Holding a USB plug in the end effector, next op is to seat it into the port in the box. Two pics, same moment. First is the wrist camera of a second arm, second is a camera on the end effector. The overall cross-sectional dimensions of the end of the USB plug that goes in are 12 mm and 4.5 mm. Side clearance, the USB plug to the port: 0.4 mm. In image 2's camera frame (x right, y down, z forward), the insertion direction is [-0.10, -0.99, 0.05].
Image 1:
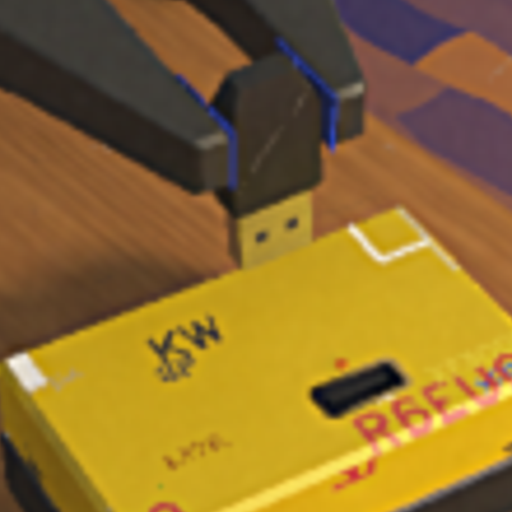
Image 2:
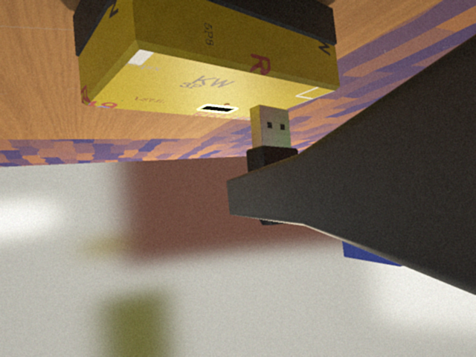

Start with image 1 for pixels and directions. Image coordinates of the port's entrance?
(360, 387)

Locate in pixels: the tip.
(270, 250)

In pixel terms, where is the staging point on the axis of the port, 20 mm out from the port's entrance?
(364, 286)

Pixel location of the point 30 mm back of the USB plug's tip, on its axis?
(262, 92)

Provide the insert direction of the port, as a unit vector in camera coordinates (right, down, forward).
[-0.05, 0.72, 0.69]

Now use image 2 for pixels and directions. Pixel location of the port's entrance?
(217, 108)

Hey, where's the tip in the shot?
(269, 108)

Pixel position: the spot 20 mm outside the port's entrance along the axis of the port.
(223, 164)

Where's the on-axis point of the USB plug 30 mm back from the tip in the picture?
(277, 210)

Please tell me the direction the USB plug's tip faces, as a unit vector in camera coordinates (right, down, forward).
[-0.07, -0.99, 0.08]

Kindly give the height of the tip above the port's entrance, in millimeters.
7 mm

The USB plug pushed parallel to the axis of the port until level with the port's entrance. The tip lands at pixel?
(266, 85)

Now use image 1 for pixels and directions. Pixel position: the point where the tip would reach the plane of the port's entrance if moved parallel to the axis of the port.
(270, 285)

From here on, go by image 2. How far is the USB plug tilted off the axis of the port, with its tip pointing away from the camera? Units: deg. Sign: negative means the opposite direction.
1.6

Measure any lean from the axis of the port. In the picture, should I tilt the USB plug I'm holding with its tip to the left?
Yes

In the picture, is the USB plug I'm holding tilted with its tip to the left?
No

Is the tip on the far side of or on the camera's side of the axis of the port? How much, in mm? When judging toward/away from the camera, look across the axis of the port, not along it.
camera's side, 19 mm

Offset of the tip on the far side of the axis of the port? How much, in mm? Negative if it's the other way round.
-19

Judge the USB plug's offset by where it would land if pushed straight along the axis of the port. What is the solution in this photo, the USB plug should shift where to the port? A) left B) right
A
